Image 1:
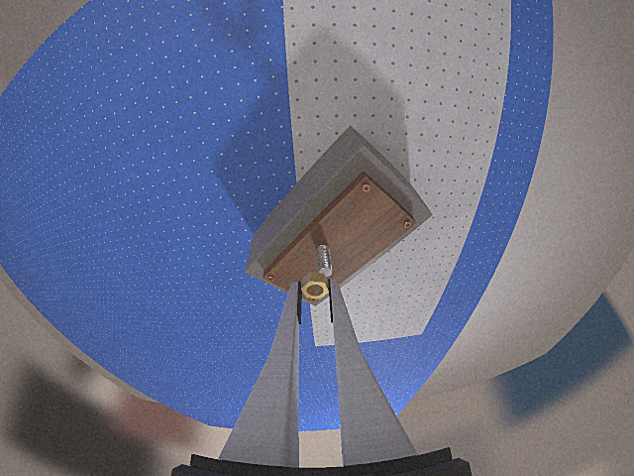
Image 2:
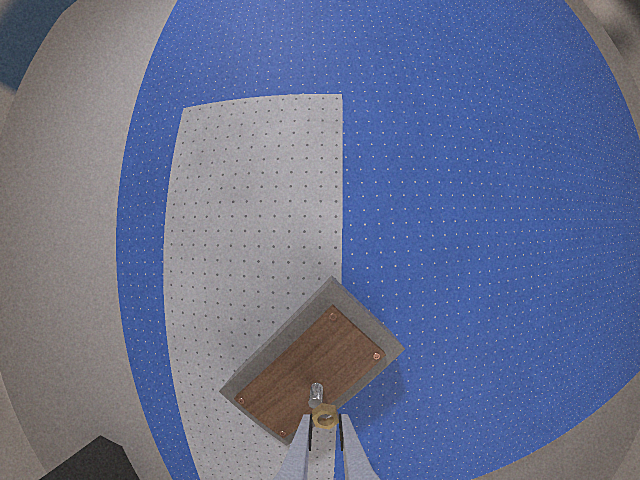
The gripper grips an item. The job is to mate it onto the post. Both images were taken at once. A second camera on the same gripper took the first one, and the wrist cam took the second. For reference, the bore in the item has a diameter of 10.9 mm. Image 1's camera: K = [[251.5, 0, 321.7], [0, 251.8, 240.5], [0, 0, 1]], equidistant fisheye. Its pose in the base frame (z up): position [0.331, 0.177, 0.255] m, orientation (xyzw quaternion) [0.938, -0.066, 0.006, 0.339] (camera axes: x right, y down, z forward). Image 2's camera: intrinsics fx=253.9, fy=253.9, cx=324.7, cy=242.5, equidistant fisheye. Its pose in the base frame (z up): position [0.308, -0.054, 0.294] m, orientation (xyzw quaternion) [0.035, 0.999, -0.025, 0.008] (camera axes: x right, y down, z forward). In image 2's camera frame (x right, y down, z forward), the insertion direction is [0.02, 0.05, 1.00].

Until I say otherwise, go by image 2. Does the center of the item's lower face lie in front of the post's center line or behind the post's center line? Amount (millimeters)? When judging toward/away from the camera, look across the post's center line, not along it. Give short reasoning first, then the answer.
Image 2: leading end at x=325, y=412, post at x=315, y=403
Image 1: leading end at x=315, y=280, post at x=325, y=272
Let g be the gap along the axis, d the offset away from image 2's camera, and s the offset to the right in image 2
s ≈ 7.4 mm
In image 2 it looks 5.7 mm out along the axis: 0.55 g + 0.83 d - 0.03 s = 5.7
In image 1 it looks 4.9 mm out along the axis: 0.73 g - 0.68 d - 0.05 s = 4.9
Solving: g = 8.6 mm, d = 1.5 mm
So: 1.5 mm behind
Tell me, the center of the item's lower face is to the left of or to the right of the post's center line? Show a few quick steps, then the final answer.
Leading end at x=325, y=412, post at x=315, y=403
Gap along the axis ≈ 8.6 mm
Pushed straight on, it lands at x=325, y=405
Its miss has a component of 10.6 px to the right
Scale that way ≈ 1.43 px/mm
Offset = 10.6 / 1.43 = 7.4 mm
So: right
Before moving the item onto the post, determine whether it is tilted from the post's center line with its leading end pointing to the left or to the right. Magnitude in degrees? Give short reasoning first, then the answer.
Leading end at x=325, y=412
10 mm back along its center line: x=325, y=421
If it were straight, that would be at x=325, y=420
The difference has a component of 0.4 px to the right
At about 1.56 px/mm, that's 0.4 / 1.56 = 0.3 mm
Its rear end leans asin(0.3 / 10) = 2° that way, so its leading end points to the left
So: 2 degrees left
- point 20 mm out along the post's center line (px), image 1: x=327, y=295
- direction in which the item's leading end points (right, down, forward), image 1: [-0.03, -0.59, 0.80]
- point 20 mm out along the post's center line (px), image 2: x=313, y=419
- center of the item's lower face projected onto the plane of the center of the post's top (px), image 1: x=314, y=271
